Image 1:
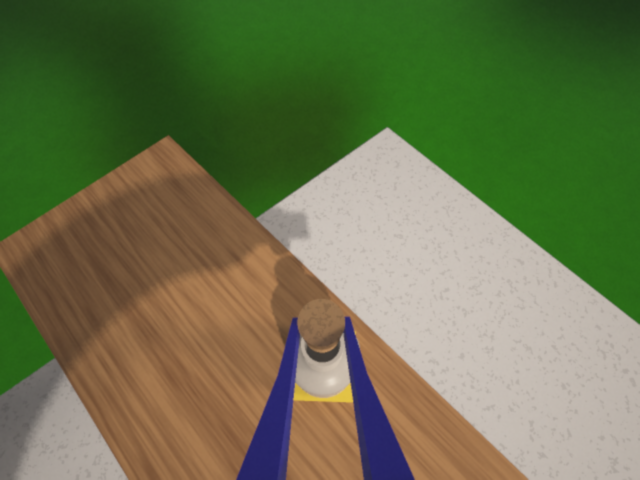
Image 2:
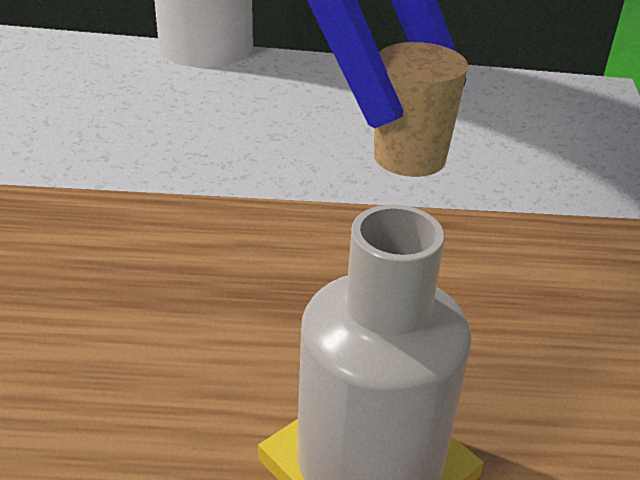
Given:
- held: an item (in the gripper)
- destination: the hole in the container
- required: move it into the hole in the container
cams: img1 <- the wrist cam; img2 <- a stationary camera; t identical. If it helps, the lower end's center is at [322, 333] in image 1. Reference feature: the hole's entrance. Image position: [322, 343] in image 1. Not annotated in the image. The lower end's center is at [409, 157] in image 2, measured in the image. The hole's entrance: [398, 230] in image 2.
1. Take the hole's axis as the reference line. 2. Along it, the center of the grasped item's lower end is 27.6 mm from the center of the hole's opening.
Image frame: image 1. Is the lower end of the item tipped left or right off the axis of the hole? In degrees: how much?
right, 0.3°
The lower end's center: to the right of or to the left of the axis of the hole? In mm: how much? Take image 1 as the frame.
0.0 mm
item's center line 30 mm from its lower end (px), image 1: [321, 322]
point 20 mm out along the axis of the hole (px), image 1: [322, 337]
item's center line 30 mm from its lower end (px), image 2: [422, 62]
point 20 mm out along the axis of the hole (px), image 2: [404, 177]
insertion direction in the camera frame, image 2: [-0.04, 0.79, 0.61]
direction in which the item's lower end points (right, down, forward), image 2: [-0.04, 0.79, 0.61]
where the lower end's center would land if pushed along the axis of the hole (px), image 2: [400, 232]
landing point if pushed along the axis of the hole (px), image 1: [322, 342]
